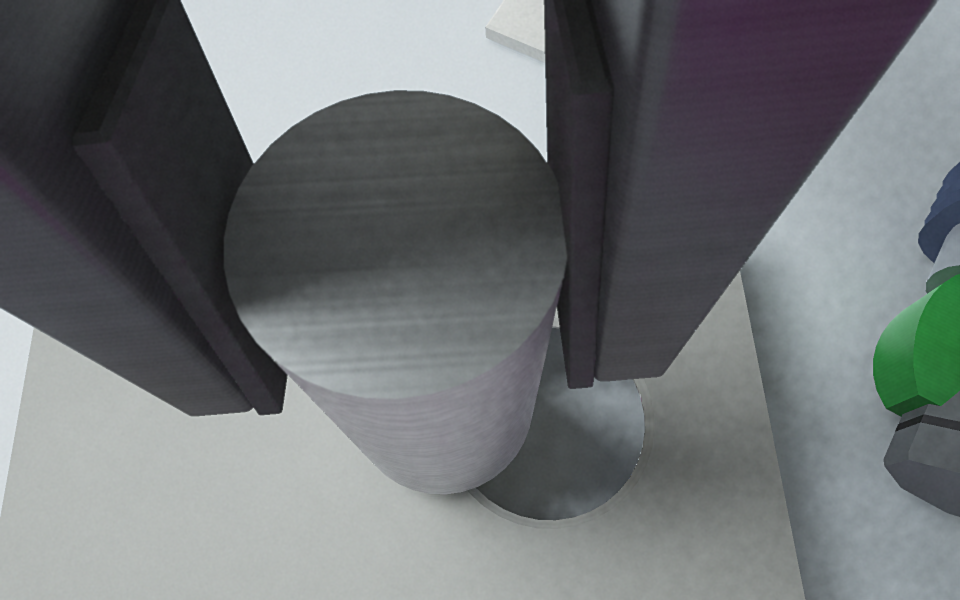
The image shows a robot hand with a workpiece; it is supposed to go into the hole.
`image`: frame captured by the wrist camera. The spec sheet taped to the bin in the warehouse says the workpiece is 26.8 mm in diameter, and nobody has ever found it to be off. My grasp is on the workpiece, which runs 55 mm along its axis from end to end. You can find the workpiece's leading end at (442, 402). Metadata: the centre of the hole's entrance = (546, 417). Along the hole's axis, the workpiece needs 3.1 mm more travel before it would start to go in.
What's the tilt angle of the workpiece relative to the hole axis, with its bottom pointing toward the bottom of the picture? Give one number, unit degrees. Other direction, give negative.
+2
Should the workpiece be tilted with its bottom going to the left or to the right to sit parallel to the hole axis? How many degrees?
2° right
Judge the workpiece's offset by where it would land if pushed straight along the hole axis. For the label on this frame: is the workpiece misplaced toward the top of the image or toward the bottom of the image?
Top
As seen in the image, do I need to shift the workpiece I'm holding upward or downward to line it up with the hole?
downward
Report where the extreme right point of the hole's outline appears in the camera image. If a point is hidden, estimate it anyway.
(645, 416)
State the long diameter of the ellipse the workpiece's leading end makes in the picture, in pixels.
180
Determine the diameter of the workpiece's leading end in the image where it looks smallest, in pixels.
174
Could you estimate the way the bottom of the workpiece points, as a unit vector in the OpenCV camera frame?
[0.01, 0.38, 0.93]
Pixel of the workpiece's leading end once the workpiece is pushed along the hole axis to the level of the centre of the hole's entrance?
(445, 406)
